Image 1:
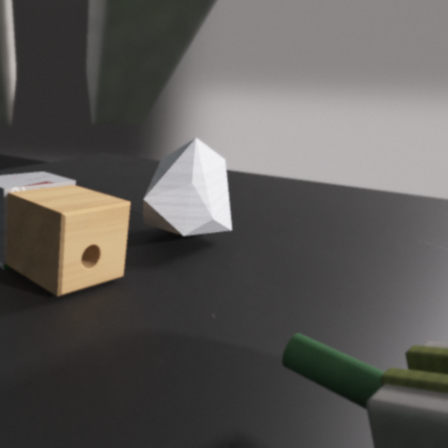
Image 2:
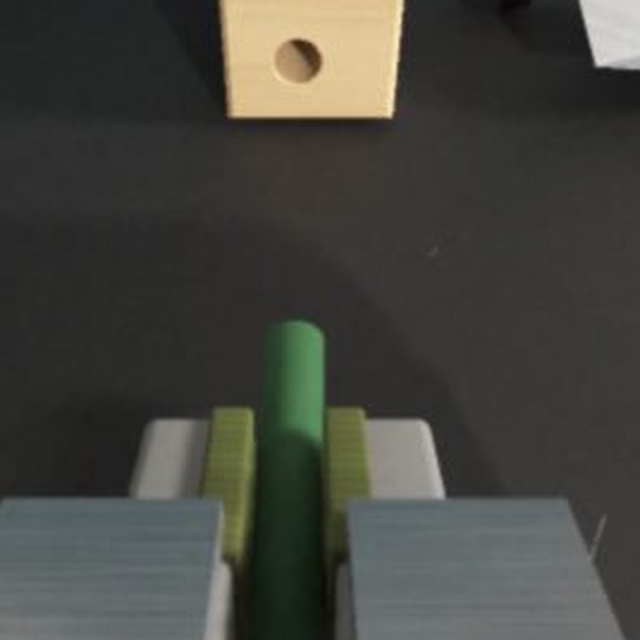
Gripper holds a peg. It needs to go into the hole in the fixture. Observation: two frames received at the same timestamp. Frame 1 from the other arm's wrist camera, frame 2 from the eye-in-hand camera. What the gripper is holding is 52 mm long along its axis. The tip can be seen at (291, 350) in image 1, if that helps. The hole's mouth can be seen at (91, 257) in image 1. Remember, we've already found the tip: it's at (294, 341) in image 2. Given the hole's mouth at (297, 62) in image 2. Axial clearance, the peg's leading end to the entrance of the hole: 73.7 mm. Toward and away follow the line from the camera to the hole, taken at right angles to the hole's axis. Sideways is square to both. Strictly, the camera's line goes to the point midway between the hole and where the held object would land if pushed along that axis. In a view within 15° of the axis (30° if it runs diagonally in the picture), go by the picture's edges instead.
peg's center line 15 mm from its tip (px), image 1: (361, 383)
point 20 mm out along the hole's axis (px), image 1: (130, 275)
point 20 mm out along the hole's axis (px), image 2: (297, 125)
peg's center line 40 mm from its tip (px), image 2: (286, 580)
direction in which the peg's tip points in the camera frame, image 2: [0.02, -0.84, 0.54]
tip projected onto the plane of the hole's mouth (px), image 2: (295, 60)
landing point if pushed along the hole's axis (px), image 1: (90, 255)

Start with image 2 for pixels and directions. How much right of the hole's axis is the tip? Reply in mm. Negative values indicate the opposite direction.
-0.4

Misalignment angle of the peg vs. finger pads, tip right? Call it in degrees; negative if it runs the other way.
1

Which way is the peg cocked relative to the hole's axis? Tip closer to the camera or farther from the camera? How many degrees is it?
0 deg

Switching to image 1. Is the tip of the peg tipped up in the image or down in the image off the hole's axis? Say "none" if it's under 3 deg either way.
none
